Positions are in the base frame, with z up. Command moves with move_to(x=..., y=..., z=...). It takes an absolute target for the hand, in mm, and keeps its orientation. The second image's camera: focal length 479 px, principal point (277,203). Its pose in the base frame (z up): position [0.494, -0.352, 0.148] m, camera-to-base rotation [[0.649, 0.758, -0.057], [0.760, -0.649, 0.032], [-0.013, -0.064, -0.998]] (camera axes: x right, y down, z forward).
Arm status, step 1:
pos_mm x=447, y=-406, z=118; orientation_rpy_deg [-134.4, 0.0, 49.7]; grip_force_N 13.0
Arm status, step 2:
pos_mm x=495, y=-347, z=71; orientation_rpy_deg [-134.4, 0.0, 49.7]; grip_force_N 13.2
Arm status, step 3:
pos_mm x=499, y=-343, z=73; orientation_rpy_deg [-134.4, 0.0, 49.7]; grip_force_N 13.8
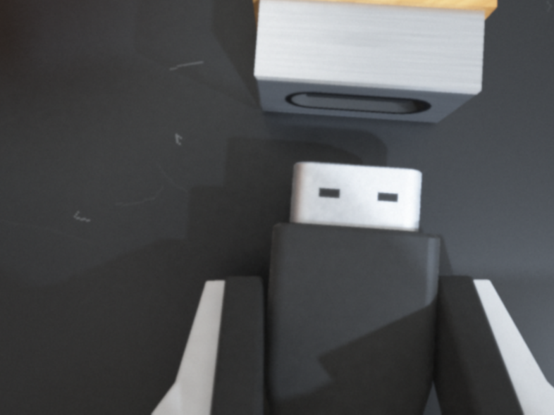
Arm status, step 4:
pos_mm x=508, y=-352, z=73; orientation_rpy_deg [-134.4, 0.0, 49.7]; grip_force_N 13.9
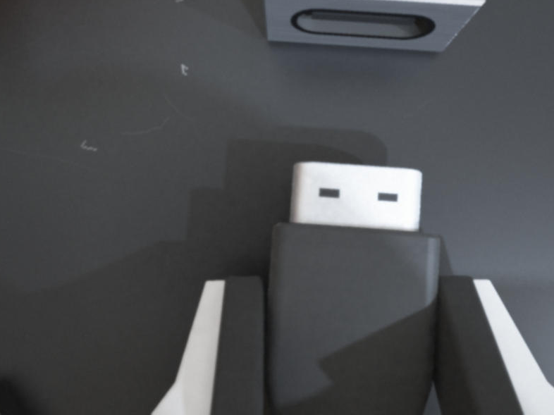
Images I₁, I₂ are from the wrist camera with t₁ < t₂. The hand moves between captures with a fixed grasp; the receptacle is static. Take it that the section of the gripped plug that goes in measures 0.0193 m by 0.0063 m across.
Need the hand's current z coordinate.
73
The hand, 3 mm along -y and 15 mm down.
move_to(x=508, y=-355, z=58)
